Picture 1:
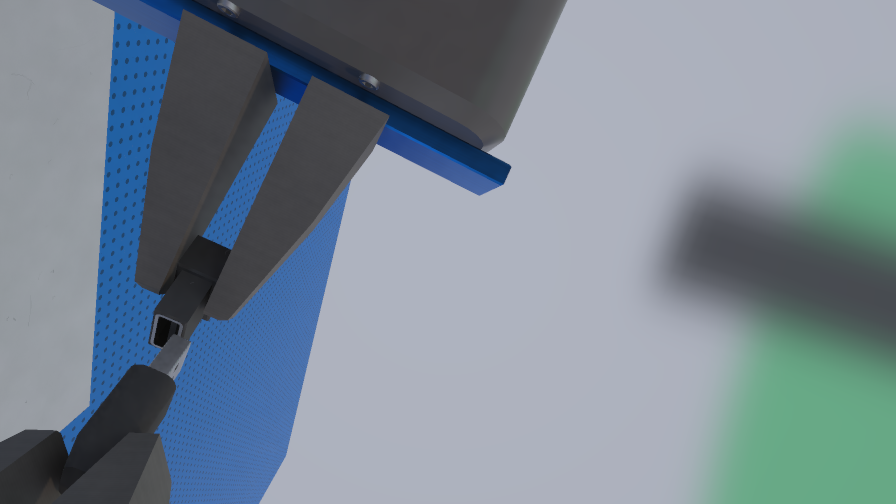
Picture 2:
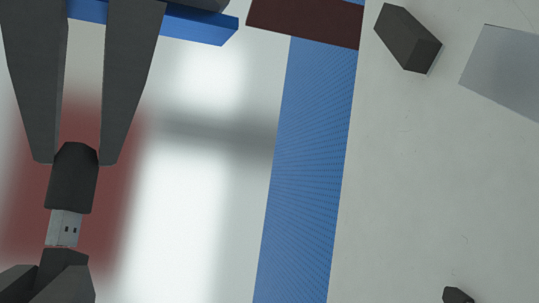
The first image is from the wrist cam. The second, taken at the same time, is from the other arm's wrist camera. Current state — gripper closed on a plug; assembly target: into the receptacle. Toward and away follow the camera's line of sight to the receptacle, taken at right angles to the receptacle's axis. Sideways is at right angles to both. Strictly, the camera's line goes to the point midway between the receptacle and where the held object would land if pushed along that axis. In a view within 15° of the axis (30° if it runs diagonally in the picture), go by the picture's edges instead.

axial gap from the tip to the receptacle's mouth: 2.1 mm
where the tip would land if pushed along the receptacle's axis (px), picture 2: (59, 252)
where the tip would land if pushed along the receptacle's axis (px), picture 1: (181, 345)
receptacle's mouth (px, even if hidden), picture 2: (67, 251)
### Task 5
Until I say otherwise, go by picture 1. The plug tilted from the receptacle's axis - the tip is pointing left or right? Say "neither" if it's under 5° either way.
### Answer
neither
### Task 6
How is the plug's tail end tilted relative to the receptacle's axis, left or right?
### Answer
left
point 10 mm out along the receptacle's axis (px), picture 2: (74, 222)
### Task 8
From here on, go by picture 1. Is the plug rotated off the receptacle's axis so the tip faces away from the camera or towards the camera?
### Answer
away
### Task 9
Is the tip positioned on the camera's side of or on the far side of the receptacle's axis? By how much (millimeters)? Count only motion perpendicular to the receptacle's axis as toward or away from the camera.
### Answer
far side, 1.5 mm
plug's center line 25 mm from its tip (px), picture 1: (114, 439)
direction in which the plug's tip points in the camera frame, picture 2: [-0.04, 0.96, -0.28]
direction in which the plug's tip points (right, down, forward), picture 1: [0.14, -0.56, 0.81]
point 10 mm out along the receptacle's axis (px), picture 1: (143, 368)
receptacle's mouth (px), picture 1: (166, 334)
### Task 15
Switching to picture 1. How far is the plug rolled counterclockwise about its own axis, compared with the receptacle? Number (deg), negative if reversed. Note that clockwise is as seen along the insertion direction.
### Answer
-1
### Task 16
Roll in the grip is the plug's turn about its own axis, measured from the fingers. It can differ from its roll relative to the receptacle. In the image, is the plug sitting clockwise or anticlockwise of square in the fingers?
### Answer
clockwise
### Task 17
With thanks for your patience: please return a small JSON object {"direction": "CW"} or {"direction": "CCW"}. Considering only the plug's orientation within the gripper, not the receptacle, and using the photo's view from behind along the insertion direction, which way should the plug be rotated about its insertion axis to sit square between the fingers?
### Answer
{"direction": "CCW"}
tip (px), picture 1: (177, 352)
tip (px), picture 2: (61, 246)
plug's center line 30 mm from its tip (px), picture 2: (77, 162)
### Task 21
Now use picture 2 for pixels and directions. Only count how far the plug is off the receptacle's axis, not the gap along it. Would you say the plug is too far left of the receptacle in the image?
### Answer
Yes
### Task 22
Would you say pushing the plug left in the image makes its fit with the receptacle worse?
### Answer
Yes
